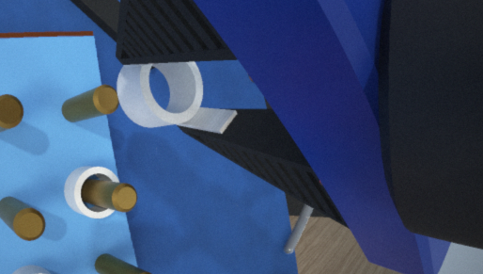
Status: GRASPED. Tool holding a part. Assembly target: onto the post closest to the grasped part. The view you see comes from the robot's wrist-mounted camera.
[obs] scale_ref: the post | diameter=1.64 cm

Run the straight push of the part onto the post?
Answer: Yes. It's lined up and straight, so slide it straight on.
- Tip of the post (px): (108, 98)
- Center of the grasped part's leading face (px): (148, 91)
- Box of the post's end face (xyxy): [98, 87, 118, 110]
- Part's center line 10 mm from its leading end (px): (161, 87)
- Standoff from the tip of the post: 36.1 mm
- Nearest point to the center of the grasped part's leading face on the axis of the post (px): (145, 86)
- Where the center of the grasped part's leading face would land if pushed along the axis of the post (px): (110, 102)
